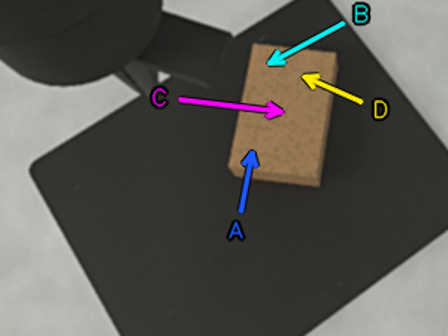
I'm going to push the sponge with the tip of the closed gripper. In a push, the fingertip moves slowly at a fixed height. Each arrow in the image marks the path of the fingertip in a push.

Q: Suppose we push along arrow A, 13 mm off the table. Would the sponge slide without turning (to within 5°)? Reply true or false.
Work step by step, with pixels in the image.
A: The push goes from [241, 210] to [252, 152].
In the image, it goes mostly up.
The center of mass is at [285, 114].
The push's line passes left of the center of mass.
Pushing up, left of the center of mass, turns it clockwise.
Answer: false
